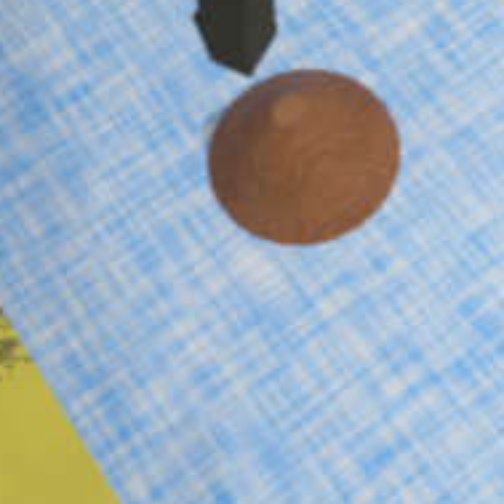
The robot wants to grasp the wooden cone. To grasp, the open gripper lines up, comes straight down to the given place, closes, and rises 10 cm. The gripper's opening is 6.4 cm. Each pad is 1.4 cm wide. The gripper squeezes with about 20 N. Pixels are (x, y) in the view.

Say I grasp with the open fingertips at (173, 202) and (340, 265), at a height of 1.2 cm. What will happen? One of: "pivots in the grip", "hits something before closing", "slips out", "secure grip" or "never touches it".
never touches it
